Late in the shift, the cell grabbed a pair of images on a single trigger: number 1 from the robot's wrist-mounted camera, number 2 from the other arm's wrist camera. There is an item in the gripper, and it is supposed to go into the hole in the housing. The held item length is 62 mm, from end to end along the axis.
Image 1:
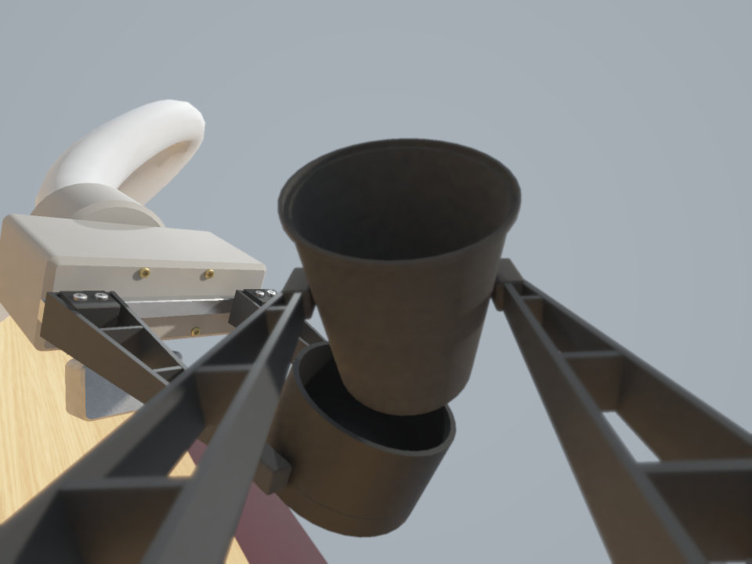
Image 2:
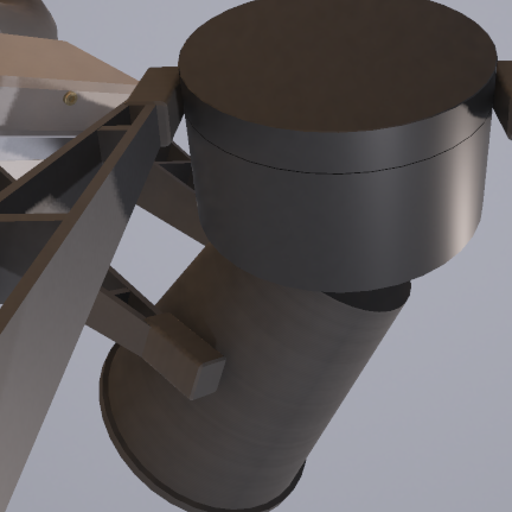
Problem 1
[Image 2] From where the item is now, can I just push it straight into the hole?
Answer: No. Swing the item's rear end 33° right and 6° away from the camera, pivoting on its leading end. Move the item 4.9 mm toward the camera. Then slide it straight in.
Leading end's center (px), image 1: [405, 359]
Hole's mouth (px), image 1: [376, 391]
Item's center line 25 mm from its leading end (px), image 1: [402, 302]
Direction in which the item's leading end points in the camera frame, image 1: [0.06, 0.76, 0.65]
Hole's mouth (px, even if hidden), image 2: [339, 191]
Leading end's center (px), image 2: [333, 238]
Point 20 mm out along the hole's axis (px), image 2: [340, 263]
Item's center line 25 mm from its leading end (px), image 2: [278, 313]
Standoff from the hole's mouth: 17.1 mm
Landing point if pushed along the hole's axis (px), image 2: [332, 178]
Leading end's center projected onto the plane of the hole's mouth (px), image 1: [383, 401]
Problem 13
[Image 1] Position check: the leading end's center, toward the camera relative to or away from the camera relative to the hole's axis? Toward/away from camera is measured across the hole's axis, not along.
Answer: Toward
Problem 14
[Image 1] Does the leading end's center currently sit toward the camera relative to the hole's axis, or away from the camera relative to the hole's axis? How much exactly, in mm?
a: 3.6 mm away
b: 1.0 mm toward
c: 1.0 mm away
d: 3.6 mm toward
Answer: d
